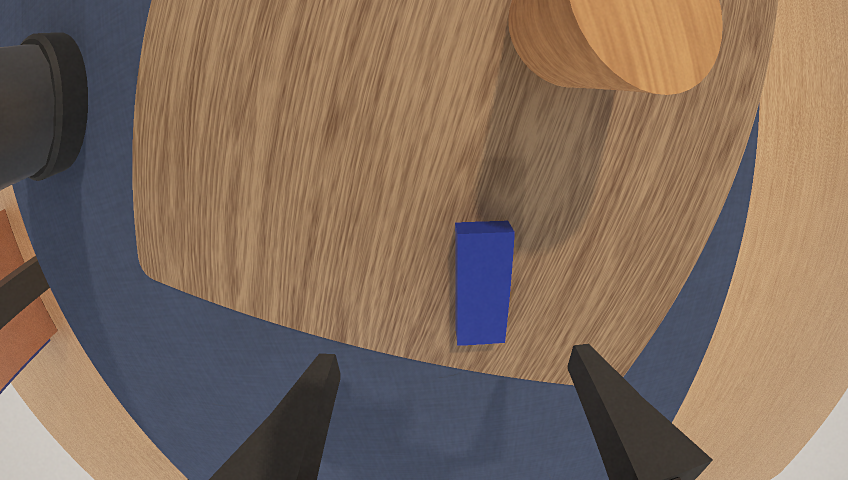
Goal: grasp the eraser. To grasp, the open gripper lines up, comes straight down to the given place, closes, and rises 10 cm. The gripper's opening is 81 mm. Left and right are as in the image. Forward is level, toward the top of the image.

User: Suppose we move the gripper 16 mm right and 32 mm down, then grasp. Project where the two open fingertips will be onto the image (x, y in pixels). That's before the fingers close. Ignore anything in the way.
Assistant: (391, 312) and (579, 304)

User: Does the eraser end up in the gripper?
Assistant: No.

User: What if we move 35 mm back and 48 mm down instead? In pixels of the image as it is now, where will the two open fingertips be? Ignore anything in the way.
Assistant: (366, 348) and (524, 343)

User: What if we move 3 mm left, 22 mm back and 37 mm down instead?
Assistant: (354, 343) and (529, 338)
